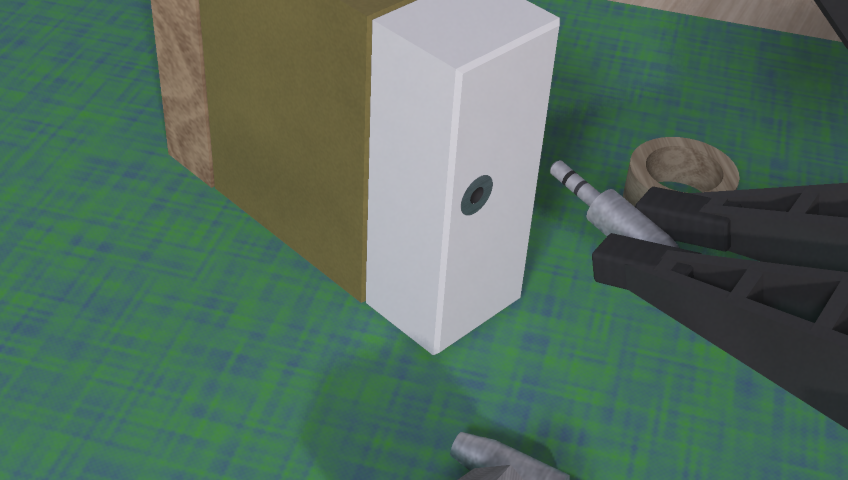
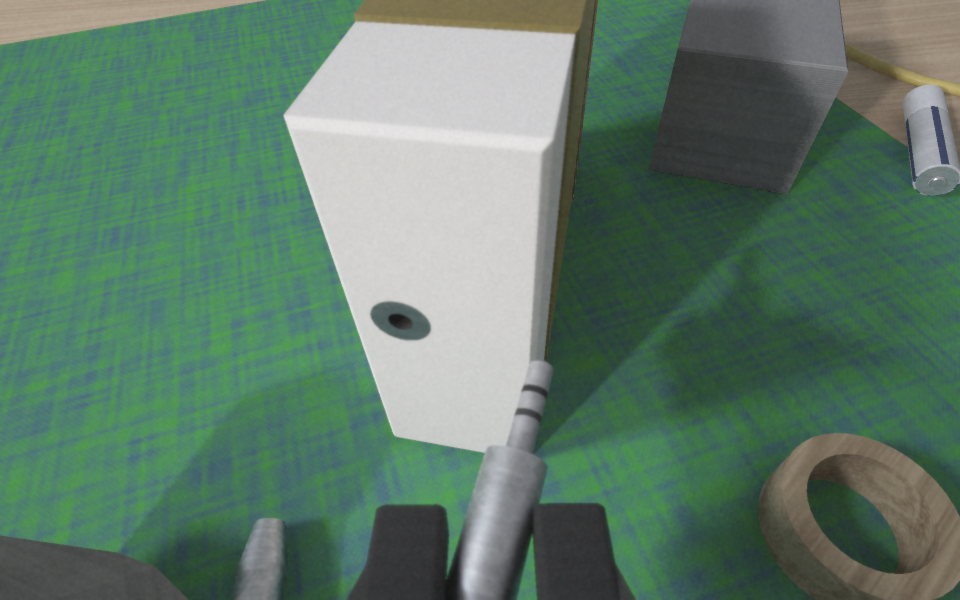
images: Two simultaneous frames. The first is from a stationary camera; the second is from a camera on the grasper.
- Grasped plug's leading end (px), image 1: (554, 165)
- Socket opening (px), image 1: (476, 195)
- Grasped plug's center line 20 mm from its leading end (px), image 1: (622, 222)
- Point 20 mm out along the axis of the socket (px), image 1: (552, 245)
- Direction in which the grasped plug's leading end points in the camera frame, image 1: [-0.62, -0.60, 0.51]
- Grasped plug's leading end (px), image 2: (542, 364)
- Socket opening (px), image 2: (400, 321)
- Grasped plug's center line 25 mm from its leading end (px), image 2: (492, 549)
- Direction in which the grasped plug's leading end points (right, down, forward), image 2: [0.29, -0.80, 0.53]
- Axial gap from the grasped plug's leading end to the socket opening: 2.5 mm
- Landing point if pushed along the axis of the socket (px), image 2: (544, 349)
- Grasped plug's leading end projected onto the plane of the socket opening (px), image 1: (545, 160)
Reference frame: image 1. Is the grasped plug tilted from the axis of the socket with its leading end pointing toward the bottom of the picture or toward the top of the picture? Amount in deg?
Up, 8 deg
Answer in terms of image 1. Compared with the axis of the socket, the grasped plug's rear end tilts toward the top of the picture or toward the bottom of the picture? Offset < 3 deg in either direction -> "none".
Down
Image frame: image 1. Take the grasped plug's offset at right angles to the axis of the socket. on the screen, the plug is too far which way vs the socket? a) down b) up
b
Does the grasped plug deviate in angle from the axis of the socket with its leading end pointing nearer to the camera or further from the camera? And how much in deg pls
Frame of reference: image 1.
0 deg
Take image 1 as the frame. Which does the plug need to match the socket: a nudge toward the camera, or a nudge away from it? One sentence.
It needs a nudge toward the camera.
